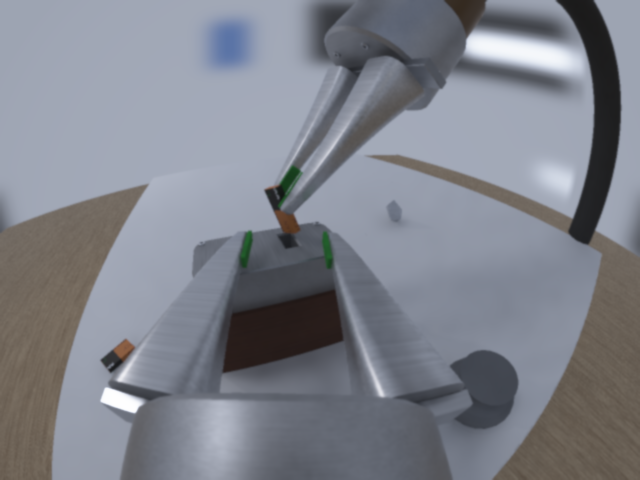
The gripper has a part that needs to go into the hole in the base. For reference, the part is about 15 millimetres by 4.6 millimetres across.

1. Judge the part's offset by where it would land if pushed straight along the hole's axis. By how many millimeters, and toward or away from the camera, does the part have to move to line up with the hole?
5.1 mm toward the camera.

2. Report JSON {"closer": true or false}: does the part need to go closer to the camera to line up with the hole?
{"closer": true}

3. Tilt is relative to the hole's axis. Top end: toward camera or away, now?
away

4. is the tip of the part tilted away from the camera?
no

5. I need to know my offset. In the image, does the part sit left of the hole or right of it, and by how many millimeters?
Right of it, 2.3 mm

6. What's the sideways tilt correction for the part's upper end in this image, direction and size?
Right, 20°
